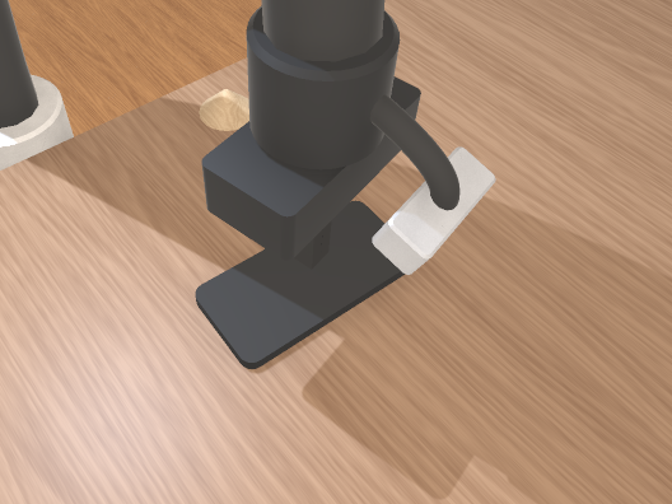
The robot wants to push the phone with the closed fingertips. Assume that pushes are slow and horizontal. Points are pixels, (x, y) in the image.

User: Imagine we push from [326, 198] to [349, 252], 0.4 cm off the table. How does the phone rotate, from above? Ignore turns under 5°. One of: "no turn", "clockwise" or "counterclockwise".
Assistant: clockwise
